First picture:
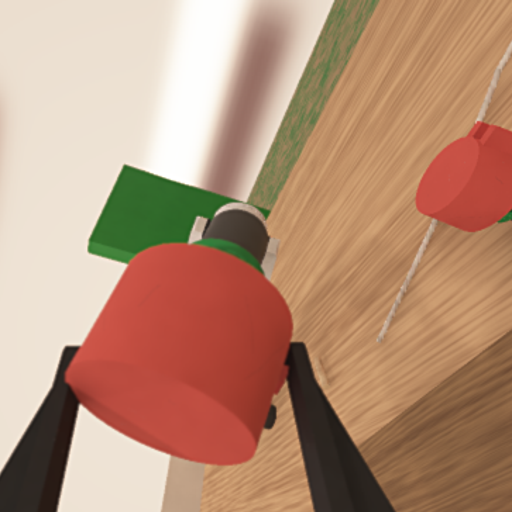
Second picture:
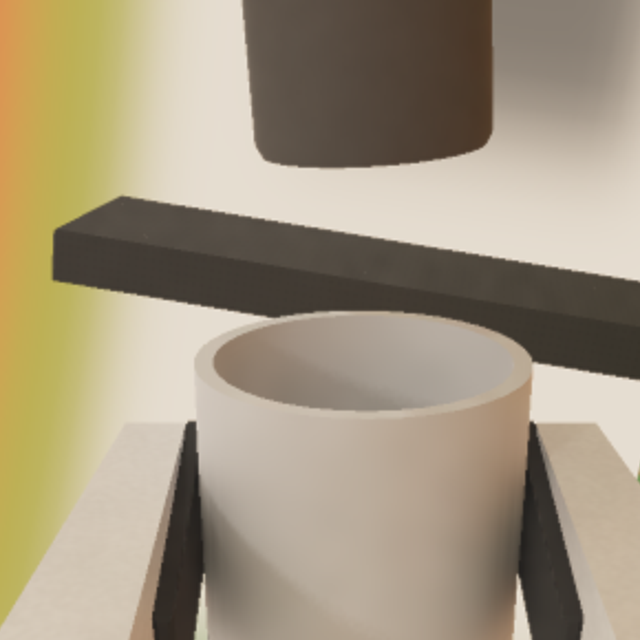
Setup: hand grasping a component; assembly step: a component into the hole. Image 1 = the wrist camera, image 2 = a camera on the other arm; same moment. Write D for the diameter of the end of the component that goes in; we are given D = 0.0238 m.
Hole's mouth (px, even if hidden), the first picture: (228, 262)
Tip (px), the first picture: (238, 234)
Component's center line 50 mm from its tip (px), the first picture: (196, 331)
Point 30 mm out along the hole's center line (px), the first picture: (212, 310)
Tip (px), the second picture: (374, 148)
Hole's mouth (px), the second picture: (362, 358)
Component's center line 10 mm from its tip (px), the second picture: (368, 41)
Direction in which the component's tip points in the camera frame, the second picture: [0.07, 0.91, 0.42]
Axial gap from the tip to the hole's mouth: 12.8 mm
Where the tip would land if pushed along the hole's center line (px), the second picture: (372, 273)
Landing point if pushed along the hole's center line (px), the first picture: (245, 215)
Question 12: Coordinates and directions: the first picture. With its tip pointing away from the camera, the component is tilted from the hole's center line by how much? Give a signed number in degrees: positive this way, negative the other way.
0
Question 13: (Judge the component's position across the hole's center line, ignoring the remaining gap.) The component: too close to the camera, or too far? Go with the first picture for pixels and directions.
Too close
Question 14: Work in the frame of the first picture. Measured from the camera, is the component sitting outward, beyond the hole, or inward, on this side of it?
Inward
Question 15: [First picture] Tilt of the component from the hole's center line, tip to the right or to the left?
Right
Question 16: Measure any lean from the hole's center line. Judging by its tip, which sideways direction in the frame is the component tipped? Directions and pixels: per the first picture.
Right
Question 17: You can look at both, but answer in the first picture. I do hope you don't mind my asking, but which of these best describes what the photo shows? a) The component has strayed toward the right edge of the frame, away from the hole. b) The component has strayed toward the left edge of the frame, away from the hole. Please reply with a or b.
a
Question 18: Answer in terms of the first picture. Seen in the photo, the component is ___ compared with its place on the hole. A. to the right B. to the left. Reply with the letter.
A
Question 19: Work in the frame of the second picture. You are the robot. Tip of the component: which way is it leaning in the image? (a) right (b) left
a
